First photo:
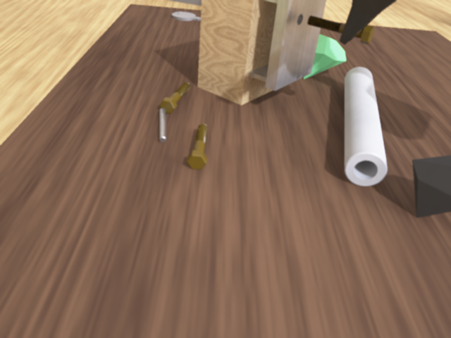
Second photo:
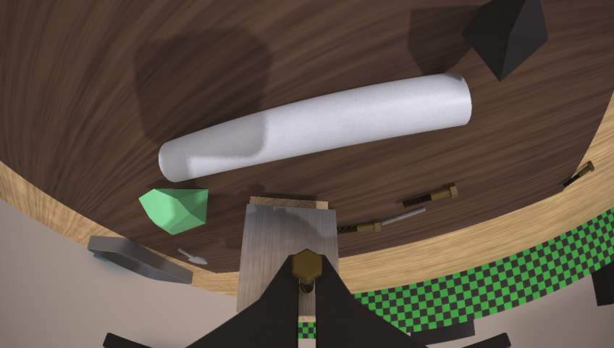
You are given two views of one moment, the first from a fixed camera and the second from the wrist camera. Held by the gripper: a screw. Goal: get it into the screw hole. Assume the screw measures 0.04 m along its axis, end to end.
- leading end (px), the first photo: (309, 20)
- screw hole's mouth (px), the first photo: (300, 19)
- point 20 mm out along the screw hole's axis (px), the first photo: (328, 27)
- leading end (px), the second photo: (307, 287)
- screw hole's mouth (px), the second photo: (305, 287)
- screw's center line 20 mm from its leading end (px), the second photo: (307, 277)
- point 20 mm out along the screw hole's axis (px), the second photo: (311, 279)
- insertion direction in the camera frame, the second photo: [-0.14, 0.57, 0.81]
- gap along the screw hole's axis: 6.3 mm
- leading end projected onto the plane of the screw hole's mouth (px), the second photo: (305, 289)
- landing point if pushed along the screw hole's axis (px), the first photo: (300, 17)
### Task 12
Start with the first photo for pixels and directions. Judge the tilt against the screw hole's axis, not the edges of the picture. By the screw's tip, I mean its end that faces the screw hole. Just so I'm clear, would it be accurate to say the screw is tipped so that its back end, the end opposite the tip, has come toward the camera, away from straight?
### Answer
No
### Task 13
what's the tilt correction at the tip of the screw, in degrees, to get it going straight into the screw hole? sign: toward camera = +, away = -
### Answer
-8°
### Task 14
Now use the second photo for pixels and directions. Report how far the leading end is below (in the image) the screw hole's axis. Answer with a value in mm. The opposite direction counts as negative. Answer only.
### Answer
+1.1
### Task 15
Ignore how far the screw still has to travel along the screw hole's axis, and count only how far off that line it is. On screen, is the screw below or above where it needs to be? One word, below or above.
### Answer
below
